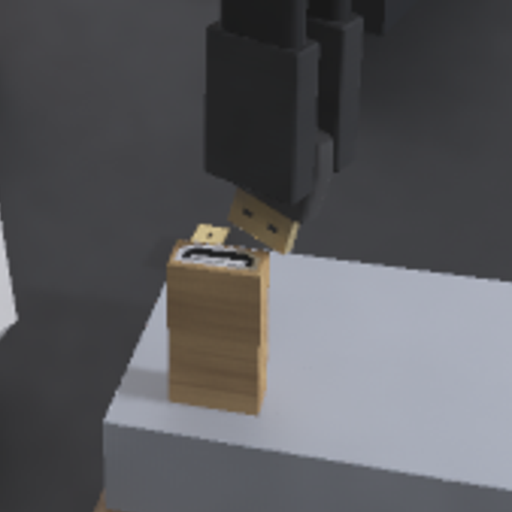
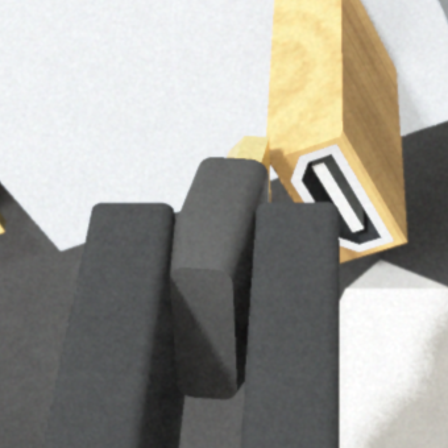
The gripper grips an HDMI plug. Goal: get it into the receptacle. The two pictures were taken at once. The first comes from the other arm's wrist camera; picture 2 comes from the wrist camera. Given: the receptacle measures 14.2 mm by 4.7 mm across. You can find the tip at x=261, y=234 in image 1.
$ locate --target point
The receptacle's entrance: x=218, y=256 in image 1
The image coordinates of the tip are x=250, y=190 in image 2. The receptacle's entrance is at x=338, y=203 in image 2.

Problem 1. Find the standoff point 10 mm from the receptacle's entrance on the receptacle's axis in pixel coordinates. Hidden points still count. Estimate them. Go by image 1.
x=218, y=212
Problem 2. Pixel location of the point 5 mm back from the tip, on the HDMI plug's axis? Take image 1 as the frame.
x=267, y=214
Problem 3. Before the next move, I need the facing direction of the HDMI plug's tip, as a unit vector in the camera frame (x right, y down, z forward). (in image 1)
[-0.22, 0.89, 0.41]
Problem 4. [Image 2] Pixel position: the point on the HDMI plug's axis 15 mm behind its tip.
x=226, y=266
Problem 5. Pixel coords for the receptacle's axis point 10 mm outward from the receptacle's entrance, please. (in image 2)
x=338, y=267
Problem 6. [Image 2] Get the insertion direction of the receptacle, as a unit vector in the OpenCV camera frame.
[0.00, -0.70, 0.71]
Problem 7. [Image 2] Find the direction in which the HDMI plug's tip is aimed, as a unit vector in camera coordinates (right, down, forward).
[0.10, -0.53, 0.84]
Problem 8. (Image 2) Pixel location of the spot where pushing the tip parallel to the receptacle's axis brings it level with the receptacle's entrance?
x=251, y=180
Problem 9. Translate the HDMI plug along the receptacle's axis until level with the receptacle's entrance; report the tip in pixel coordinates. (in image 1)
x=260, y=241
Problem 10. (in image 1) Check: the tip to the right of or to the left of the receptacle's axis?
Right
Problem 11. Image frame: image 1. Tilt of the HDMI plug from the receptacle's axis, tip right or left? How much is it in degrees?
14 degrees left
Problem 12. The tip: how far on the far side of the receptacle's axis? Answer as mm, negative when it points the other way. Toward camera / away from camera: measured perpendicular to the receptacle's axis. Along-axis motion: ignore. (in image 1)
6
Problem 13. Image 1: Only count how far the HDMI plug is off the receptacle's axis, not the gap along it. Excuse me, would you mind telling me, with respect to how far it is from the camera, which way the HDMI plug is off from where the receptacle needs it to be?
Too far from the camera
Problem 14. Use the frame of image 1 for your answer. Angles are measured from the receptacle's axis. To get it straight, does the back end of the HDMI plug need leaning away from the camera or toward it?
Away from the camera
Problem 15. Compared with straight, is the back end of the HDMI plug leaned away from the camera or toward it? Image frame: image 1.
Toward the camera
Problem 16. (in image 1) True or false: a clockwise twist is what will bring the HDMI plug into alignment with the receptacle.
False
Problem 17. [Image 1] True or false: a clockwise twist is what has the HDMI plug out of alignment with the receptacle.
True
